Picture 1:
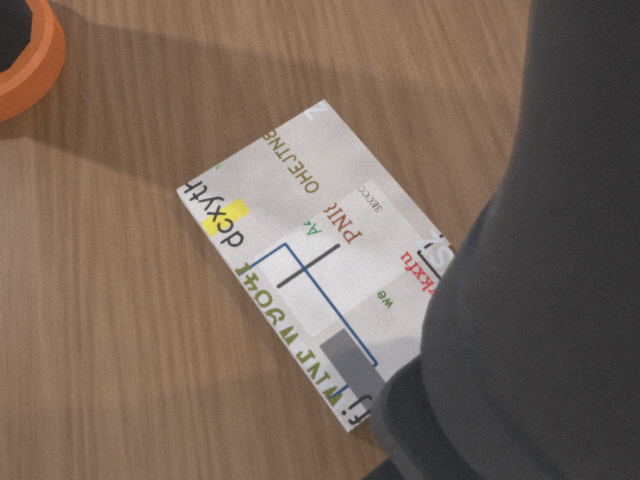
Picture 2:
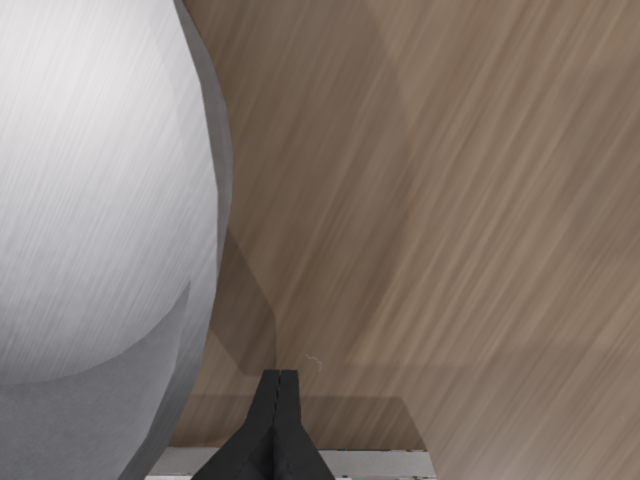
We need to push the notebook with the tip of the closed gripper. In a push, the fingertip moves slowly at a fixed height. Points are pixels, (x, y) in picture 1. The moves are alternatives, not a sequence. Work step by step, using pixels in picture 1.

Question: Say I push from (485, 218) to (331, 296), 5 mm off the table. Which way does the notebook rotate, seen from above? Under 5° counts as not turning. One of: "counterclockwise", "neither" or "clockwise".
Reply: Center of mass: (335, 251)
Looking along the push, its line passes 19 mm left of the center of mass.
Pushing on the left turns it clockwise.
Answer: clockwise

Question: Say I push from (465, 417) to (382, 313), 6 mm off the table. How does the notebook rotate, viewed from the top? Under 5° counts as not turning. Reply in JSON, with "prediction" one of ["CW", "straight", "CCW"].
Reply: Center of mass: (335, 251)
Looking along the push, its line passes 1 mm left of the center of mass.
That leaves almost no lever to turn it.
Answer: {"prediction": "straight"}

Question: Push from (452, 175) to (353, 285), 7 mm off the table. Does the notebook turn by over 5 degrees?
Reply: Center of mass: (335, 251)
Looking along the push, its line passes 17 mm left of the center of mass.
Pushing on the left turns it clockwise.
Answer: Yes

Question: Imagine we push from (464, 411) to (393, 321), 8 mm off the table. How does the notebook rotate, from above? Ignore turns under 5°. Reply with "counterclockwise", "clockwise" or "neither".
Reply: Center of mass: (335, 251)
The line of the push goes through the center of mass.
That leaves almost no lever to turn it.
Answer: neither

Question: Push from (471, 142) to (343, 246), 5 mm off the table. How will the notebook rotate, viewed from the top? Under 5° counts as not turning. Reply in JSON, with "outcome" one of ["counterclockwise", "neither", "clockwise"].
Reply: Center of mass: (335, 251)
Looking along the push, its line passes 1 mm left of the center of mass.
That leaves almost no lever to turn it.
Answer: {"outcome": "neither"}

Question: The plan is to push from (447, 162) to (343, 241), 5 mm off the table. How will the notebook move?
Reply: Center of mass: (335, 251)
Looking along the push, its line passes 2 mm right of the center of mass.
That leaves almost no lever to turn it.
Answer: It slides along with almost no turn.
